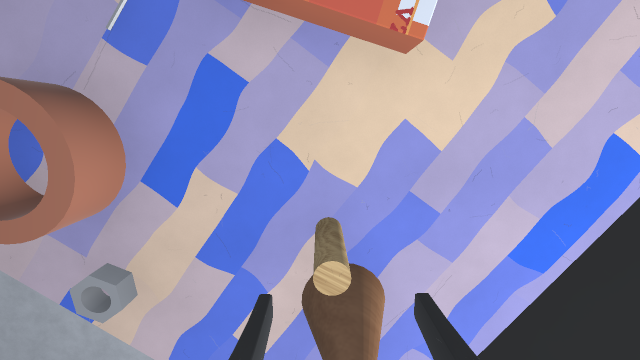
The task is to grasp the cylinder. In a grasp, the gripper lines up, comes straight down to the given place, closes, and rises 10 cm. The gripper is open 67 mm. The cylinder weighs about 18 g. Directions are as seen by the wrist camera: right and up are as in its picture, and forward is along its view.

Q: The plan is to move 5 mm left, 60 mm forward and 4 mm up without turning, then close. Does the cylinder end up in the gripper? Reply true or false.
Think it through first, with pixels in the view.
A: Open fingertips: (280, 260) and (378, 259)
Their height above the table: 46 mm
Way in: clear.
The fingers overlap it by 29 mm from their tips.
Width at the pads: 21 mm
Once gripped, the pads press on it head-on.
Weight: about 18 g
Center of mass: (330, 249), 4 mm horizontally from the middle of where it's gripped
The pads can hold that.
Answer: true

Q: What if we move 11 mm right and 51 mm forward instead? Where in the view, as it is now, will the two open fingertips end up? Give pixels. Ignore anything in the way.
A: (302, 270) and (404, 269)

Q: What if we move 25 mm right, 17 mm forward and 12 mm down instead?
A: (325, 313) and (451, 312)

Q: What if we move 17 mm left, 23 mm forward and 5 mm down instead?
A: (249, 295) and (369, 294)

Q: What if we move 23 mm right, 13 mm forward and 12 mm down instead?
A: (321, 316) and (450, 315)

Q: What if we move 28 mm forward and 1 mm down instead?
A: (280, 285) and (397, 284)

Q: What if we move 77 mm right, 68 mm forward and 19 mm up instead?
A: (396, 236) and (490, 235)

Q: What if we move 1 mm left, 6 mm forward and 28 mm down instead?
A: (272, 356) and (408, 355)

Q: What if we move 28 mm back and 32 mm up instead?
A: (259, 252) and (440, 251)
